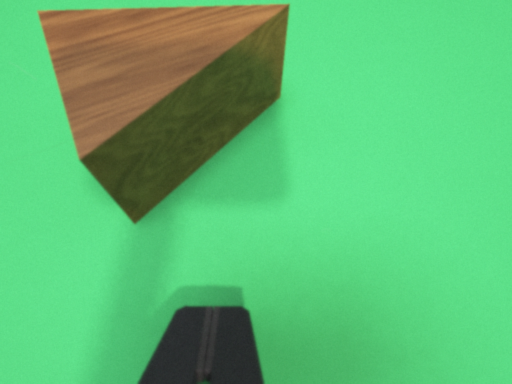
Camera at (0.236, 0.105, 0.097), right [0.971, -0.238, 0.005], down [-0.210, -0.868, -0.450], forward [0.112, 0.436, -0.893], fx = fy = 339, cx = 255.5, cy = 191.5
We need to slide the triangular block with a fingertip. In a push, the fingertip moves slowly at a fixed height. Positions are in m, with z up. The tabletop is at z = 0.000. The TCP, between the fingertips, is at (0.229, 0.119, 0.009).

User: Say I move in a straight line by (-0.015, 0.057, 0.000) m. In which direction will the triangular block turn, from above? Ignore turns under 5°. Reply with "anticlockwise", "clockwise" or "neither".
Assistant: clockwise
